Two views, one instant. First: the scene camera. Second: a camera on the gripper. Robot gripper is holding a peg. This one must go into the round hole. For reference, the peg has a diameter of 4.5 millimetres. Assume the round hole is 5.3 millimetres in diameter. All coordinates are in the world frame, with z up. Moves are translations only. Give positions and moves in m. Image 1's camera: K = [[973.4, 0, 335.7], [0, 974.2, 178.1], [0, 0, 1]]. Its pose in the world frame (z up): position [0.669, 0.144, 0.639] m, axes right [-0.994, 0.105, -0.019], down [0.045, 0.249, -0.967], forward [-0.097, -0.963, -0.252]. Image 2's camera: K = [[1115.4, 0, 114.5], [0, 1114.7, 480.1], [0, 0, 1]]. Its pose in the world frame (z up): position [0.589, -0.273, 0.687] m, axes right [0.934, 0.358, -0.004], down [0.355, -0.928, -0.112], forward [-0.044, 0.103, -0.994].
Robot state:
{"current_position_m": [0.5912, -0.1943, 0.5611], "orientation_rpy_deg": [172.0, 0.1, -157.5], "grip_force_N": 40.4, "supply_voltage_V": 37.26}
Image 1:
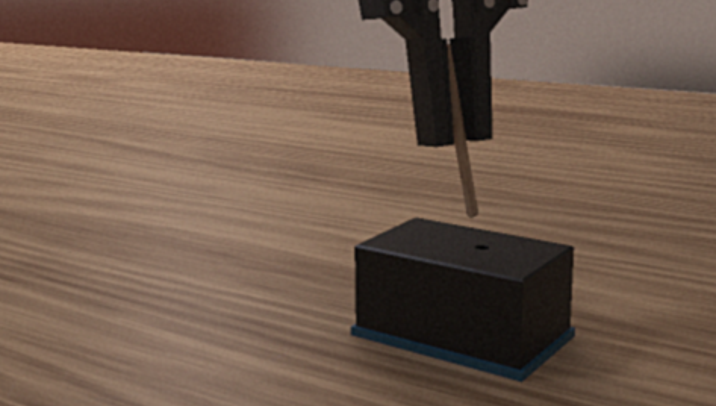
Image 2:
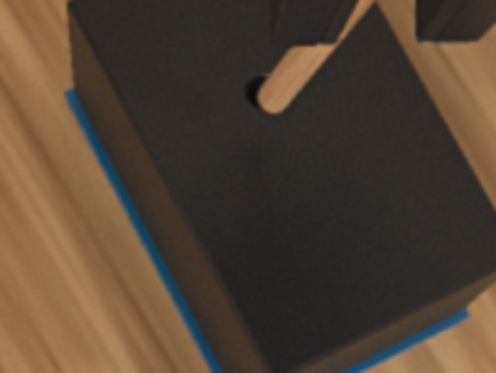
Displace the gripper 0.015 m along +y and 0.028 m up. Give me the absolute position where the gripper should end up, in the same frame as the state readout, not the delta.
[0.5912, -0.1793, 0.5891]
